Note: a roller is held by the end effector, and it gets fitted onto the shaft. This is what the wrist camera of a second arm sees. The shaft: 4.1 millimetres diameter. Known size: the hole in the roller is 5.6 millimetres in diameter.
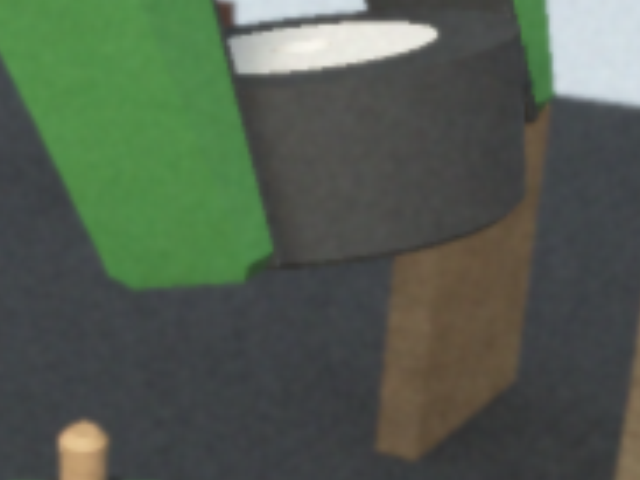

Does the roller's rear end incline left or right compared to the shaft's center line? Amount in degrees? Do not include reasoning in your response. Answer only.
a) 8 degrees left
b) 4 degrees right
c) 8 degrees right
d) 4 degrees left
a
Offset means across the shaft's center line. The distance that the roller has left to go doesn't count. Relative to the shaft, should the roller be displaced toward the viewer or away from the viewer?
Toward the viewer
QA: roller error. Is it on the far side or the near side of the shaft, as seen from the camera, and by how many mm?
Far side, 24.1 mm
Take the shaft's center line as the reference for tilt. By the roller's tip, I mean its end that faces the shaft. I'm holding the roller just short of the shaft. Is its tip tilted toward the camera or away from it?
Toward the camera.
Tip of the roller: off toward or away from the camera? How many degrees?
Toward, 12°
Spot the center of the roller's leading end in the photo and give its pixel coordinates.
[315, 212]
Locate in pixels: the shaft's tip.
[83, 430]
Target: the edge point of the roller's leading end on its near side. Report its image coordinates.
[319, 270]
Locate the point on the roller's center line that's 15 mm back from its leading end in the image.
[302, 51]
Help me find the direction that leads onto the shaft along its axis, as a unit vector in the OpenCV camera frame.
[0.00, 0.83, 0.55]
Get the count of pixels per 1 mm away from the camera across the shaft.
6.5
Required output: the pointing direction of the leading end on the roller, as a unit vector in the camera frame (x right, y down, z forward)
[0.13, 0.93, 0.36]
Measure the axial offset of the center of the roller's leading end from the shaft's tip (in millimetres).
9.6 mm
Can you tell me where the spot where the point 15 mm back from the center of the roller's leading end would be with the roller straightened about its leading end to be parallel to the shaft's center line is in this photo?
[327, 59]
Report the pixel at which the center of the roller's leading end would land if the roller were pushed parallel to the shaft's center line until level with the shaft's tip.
[307, 302]
